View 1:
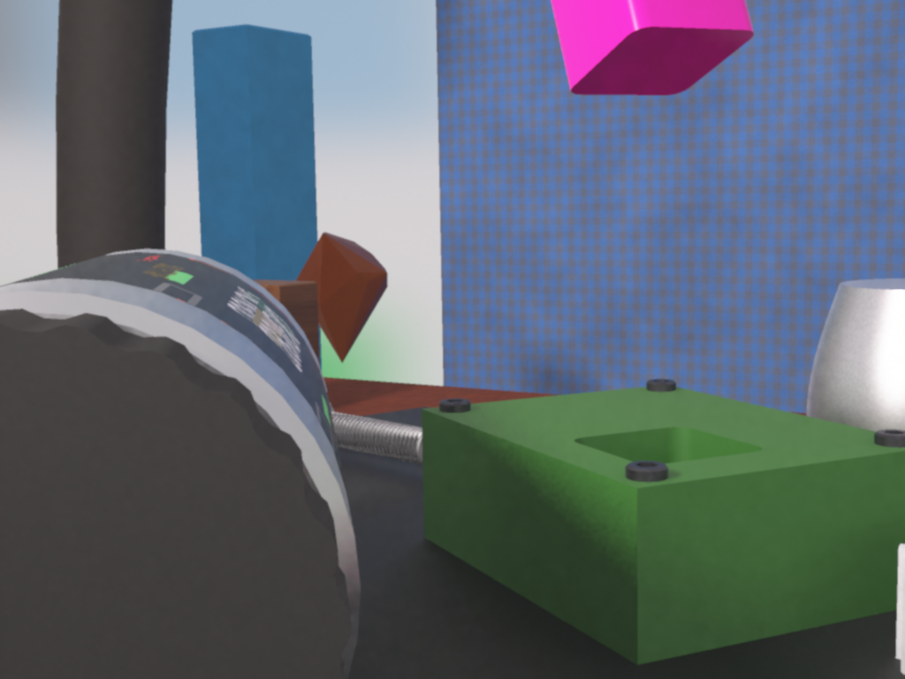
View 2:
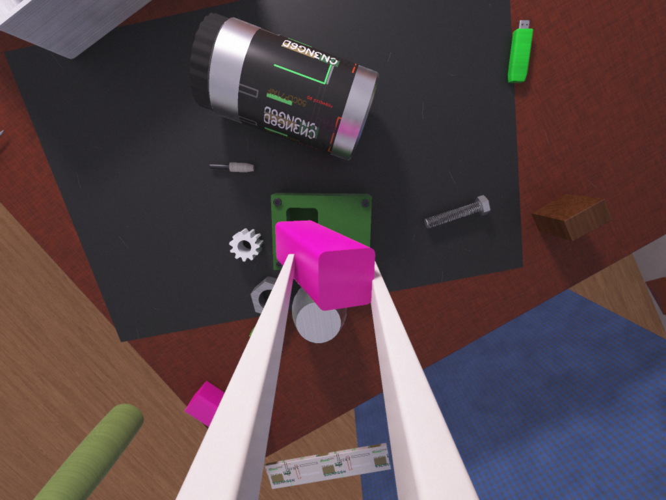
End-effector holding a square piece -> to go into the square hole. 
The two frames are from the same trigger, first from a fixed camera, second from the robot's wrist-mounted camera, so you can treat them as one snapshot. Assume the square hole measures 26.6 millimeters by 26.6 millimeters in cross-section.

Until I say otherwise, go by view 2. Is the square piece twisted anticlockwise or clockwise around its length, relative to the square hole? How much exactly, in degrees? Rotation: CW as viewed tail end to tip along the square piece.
0°

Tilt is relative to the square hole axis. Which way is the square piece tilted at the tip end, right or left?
Left

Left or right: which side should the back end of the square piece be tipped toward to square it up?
Left

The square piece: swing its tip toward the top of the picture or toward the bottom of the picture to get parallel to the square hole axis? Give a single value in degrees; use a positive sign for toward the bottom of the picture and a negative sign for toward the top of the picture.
0

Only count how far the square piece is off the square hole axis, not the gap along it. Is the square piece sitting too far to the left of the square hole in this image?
No

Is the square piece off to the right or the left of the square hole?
It's off to the right.

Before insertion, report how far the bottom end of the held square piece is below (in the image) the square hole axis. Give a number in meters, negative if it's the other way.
0.000
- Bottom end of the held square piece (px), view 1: (660, 63)
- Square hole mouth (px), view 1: (665, 444)
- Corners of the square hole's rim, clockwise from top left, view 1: (566, 439), (682, 425), (771, 449), (646, 466)
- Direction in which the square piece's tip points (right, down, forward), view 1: [0.18, 0.96, -0.21]
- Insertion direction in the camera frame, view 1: [0.02, 0.99, 0.12]
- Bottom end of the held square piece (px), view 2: (295, 240)
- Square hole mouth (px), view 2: (302, 223)
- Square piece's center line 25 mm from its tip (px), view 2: (306, 249)
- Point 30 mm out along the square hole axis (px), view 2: (298, 230)
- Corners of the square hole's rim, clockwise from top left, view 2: (286, 207), (317, 208), (317, 239), (286, 238)
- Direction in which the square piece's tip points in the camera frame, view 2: [-0.38, -0.23, 0.90]
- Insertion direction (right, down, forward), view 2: [-0.02, -0.26, 0.97]
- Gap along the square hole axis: 0.069 m
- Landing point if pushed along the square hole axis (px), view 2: (304, 223)
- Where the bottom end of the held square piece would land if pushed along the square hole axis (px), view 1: (659, 443)

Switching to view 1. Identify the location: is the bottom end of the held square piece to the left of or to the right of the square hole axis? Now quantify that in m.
0.001 m left

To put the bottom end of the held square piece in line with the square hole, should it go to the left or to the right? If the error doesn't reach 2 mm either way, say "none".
none
